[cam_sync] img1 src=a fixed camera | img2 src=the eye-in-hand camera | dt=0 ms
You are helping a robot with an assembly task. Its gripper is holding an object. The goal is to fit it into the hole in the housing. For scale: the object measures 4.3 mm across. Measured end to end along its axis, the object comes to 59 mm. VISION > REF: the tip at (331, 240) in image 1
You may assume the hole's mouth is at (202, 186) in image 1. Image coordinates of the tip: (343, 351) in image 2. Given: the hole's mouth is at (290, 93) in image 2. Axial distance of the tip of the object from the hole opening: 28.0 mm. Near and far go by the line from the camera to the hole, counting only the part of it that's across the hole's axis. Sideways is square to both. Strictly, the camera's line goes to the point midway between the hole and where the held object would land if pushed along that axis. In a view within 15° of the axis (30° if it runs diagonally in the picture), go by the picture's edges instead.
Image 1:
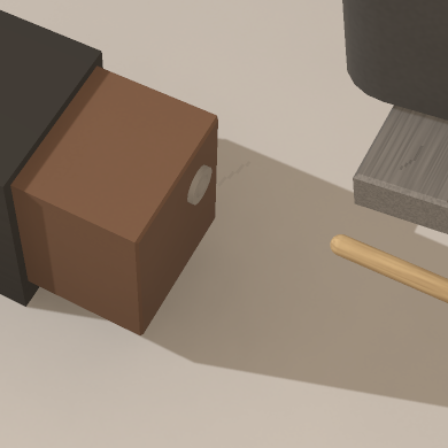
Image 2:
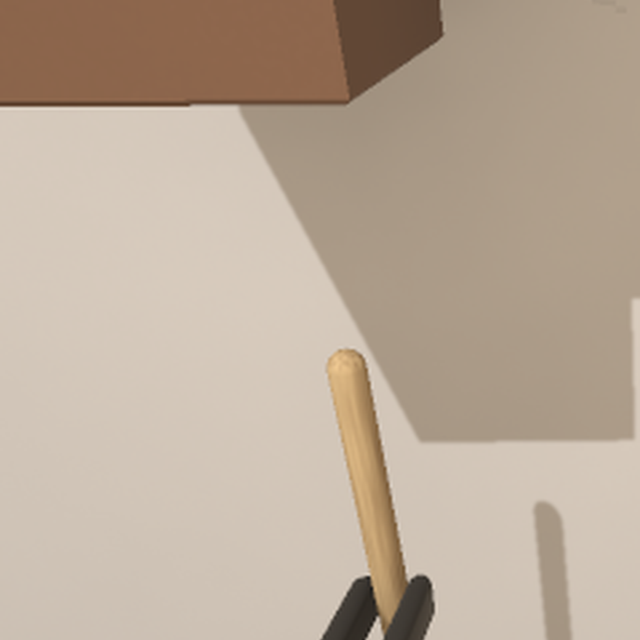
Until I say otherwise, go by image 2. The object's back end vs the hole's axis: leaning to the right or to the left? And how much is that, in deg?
0°
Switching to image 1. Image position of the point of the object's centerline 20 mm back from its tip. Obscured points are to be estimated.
(429, 283)
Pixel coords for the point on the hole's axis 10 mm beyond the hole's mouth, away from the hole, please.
(247, 205)
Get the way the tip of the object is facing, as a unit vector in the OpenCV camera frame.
[-0.85, -0.37, 0.37]
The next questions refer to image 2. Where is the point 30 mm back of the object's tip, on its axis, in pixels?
(385, 560)
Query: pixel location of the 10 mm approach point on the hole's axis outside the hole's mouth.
(310, 194)
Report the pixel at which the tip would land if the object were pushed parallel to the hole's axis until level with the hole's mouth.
(293, 93)
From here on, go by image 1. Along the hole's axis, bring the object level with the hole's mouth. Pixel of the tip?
(203, 185)
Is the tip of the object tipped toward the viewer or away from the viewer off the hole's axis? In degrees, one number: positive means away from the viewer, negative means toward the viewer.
0
